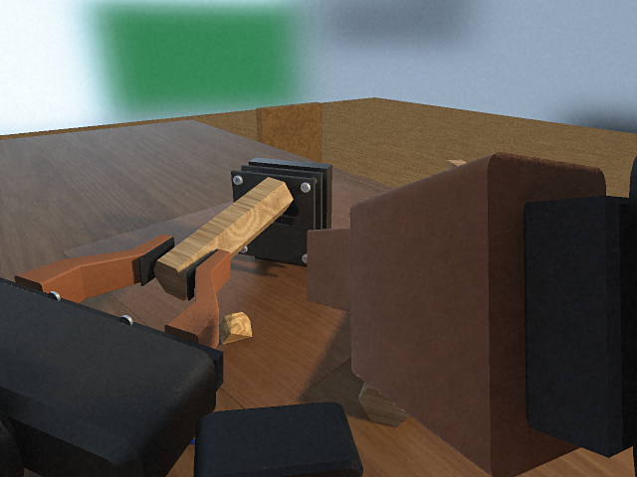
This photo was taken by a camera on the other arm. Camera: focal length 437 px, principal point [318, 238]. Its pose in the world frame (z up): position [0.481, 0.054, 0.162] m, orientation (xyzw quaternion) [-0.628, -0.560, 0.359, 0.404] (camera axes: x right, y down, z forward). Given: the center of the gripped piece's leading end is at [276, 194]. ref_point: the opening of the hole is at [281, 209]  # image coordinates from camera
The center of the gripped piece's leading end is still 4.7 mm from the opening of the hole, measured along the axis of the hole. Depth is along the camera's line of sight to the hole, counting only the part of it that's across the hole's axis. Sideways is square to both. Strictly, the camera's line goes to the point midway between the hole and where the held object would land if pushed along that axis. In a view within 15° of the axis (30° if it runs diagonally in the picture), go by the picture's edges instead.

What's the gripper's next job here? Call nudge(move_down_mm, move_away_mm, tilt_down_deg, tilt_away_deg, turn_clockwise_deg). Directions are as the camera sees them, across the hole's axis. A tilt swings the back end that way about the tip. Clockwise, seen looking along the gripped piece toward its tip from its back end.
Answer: nudge(9.5, 7.6, -1, -15, -6)
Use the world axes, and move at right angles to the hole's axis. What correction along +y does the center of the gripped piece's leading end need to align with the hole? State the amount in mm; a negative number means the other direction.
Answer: 0.5
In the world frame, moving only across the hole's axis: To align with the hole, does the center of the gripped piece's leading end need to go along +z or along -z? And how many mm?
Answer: 12.2 mm -z
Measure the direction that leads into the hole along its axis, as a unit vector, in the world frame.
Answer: [-0.90, 0.43, 0.00]
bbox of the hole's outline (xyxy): [264, 192, 297, 225]
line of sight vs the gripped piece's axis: 46 degrees
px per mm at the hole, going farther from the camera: 1.3
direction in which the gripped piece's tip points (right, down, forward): [0.49, -0.53, 0.70]
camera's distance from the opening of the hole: 29.8 cm
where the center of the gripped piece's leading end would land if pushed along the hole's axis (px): [279, 191]
